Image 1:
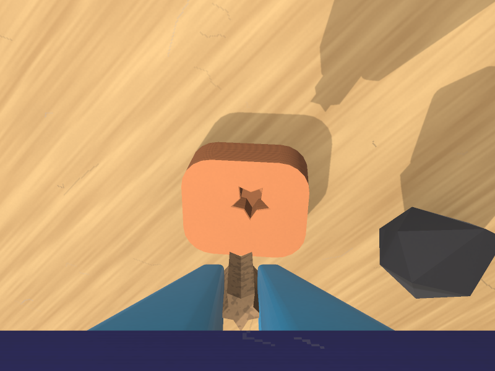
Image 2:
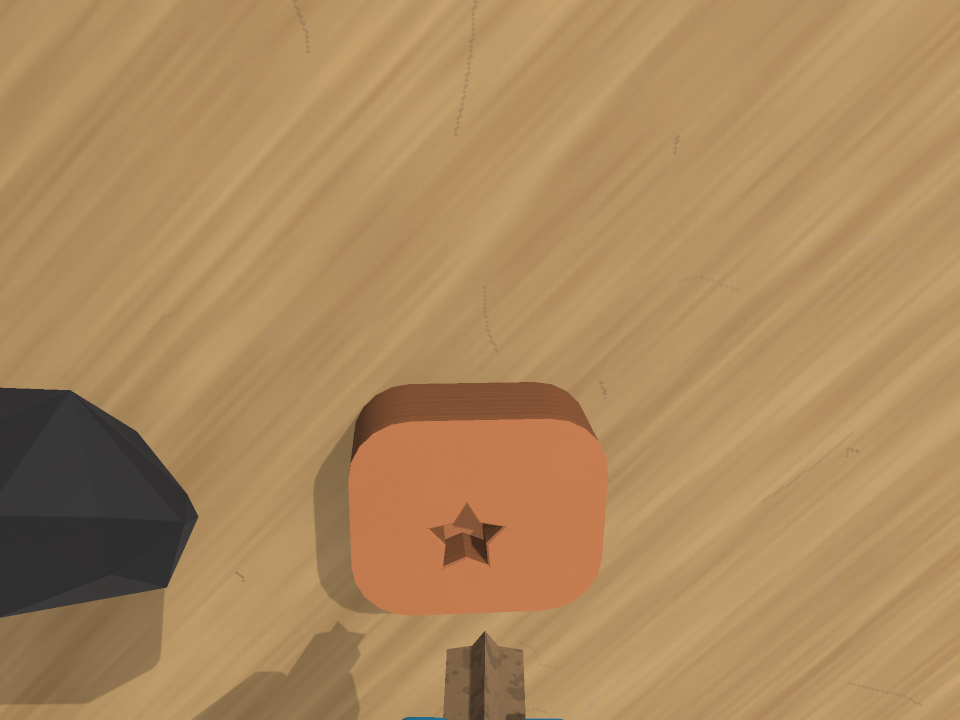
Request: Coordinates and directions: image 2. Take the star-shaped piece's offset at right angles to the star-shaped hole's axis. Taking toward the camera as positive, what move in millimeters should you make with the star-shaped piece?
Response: -2.3 mm
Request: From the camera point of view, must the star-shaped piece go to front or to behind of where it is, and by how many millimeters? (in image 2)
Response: To behind, 2.3 mm
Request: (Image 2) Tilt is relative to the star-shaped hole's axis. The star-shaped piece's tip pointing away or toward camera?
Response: toward
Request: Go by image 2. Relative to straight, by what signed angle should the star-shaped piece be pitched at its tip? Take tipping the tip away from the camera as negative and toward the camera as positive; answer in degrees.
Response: -11°
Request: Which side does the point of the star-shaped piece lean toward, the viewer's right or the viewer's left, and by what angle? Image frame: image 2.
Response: The viewer's right, 7°
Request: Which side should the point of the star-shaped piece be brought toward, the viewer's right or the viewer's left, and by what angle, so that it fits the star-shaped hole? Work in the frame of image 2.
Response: The viewer's left, 7°
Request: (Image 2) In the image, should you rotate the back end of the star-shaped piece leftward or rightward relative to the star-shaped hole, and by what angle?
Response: Rightward, 7°
